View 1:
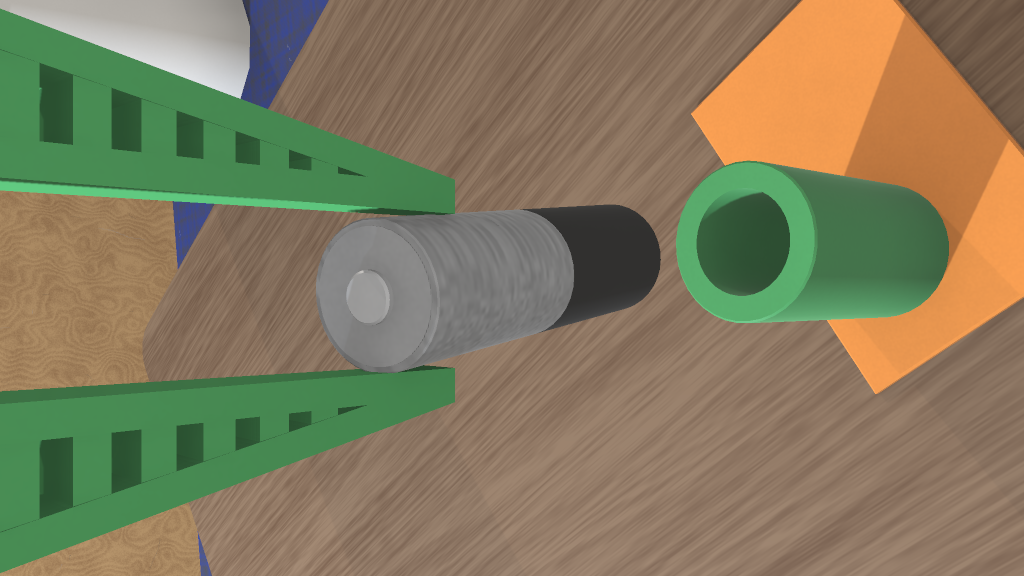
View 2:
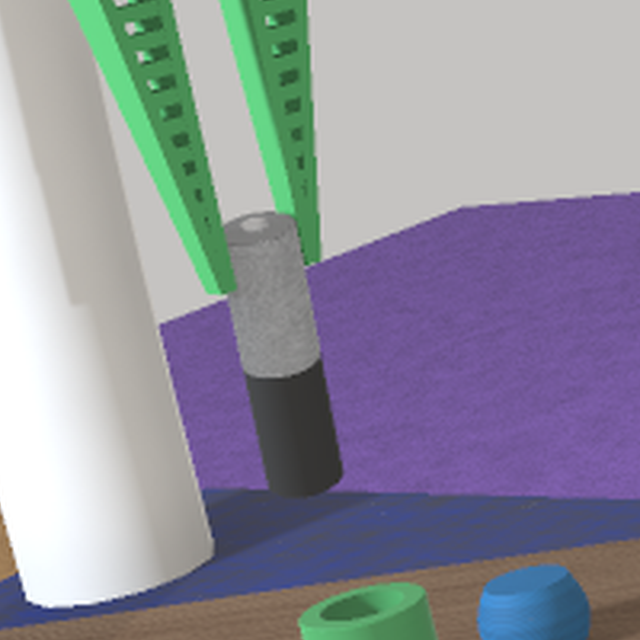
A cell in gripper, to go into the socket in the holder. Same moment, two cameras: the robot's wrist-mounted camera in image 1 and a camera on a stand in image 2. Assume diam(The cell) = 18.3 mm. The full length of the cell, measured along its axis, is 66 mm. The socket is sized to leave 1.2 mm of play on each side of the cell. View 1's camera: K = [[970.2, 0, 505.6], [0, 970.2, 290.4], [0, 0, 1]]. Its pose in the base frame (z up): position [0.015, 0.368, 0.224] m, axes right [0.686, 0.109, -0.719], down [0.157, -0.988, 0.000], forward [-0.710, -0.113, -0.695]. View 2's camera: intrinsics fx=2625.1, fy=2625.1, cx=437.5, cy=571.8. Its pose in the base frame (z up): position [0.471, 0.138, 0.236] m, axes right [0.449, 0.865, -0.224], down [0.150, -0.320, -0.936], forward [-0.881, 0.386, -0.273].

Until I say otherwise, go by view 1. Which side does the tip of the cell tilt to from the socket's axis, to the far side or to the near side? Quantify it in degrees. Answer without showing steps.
Far side, 15 degrees
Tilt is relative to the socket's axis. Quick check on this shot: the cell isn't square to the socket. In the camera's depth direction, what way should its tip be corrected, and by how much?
Toward the camera, 15°
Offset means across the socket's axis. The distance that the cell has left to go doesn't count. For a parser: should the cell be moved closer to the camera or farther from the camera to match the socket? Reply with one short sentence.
It should be moved closer to the camera.
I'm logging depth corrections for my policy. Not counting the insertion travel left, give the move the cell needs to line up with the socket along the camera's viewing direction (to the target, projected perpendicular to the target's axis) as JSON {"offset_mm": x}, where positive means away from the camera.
{"offset_mm": -5}
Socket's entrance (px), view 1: (741, 242)
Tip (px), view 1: (611, 257)
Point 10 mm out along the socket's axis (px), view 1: (711, 240)
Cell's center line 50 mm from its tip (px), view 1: (447, 284)
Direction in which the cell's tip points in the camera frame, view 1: [0.52, -0.10, 0.85]
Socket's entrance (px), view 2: (361, 605)
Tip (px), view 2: (305, 479)
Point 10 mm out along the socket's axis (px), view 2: (352, 566)
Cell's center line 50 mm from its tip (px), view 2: (267, 288)
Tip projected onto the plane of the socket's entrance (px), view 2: (338, 608)
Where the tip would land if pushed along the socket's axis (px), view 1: (719, 261)
